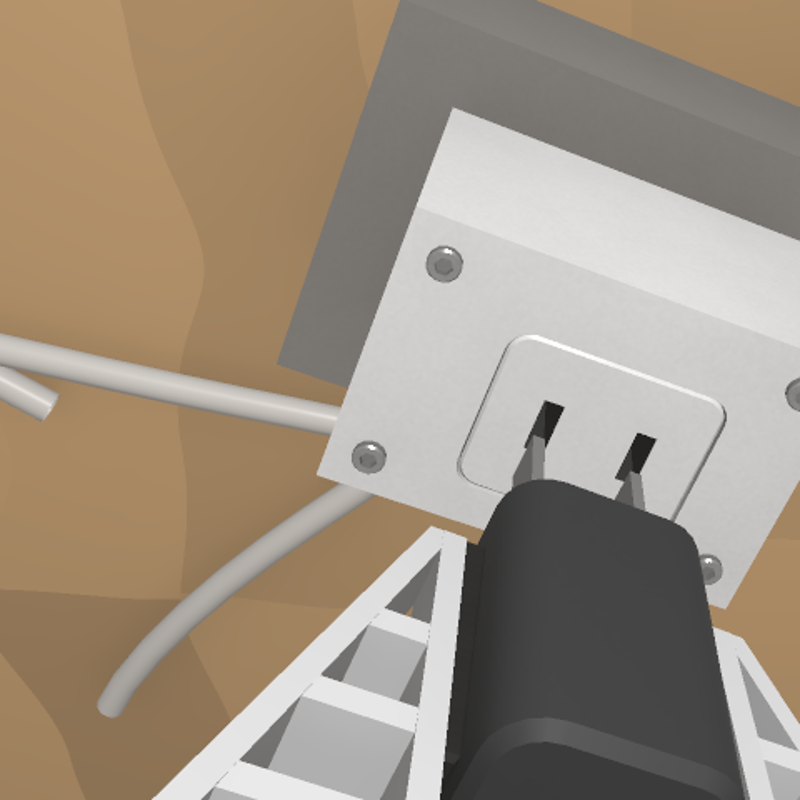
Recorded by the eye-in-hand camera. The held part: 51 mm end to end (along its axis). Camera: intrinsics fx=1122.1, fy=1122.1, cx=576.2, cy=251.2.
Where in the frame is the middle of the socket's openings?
(590, 443)
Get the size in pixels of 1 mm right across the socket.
7.8
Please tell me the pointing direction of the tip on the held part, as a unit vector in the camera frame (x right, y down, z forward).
[-0.02, -0.39, 0.92]
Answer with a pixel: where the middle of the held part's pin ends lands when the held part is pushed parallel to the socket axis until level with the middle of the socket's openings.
(576, 437)
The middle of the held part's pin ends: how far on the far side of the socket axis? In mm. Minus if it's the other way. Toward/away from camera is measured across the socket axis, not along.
-1
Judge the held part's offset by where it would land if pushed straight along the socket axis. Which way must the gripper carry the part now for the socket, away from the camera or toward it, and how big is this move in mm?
Away from the camera, 1 mm.
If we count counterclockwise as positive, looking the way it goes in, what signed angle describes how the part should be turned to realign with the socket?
2.1°
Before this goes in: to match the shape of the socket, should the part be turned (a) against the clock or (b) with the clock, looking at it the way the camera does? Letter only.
a
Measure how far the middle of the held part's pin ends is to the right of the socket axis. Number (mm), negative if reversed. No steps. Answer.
-2
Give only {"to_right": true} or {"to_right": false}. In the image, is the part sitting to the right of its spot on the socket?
{"to_right": false}
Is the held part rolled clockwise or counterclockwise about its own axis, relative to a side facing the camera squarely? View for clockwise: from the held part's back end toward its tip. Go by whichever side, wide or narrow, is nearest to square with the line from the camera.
Clockwise
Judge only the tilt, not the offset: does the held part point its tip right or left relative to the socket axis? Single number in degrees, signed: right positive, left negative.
-1.1
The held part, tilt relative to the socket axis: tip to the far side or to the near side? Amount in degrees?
Far side, 0.2°
